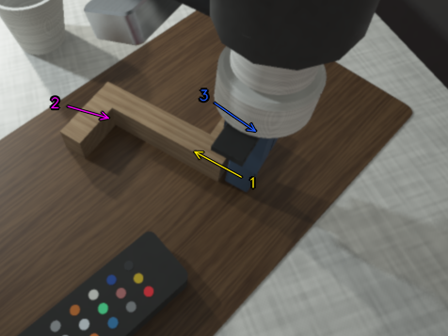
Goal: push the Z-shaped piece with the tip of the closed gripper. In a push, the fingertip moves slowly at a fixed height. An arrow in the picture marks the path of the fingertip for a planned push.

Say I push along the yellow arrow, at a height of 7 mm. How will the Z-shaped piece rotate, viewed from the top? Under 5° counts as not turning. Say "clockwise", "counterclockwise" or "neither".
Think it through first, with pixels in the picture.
The push goes from [241, 177] to [194, 151].
In the picture, it goes mostly left.
The center of mass is at [160, 129].
The push's line passes through the center of mass.
Pushing left, through the center of mass, slides it with almost no turn.
Answer: neither
